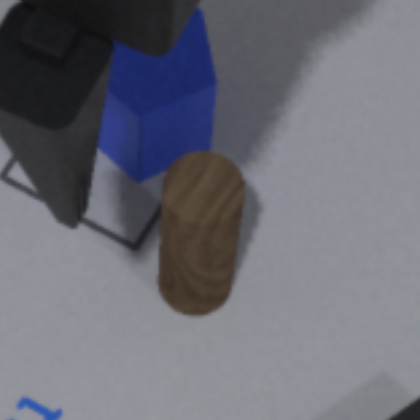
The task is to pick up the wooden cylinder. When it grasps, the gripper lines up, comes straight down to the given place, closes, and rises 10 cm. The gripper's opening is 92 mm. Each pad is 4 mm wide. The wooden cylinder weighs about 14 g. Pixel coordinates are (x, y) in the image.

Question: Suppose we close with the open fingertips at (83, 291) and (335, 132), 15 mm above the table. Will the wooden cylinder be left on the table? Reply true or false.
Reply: true
